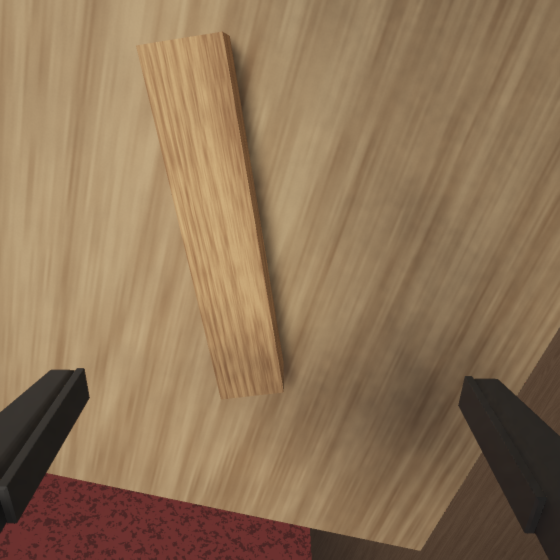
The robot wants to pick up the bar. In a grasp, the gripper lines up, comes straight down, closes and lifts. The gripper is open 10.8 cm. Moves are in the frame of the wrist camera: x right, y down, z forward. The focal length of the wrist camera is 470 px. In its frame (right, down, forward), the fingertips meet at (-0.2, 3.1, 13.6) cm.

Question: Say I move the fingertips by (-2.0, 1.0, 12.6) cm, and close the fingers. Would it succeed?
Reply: No
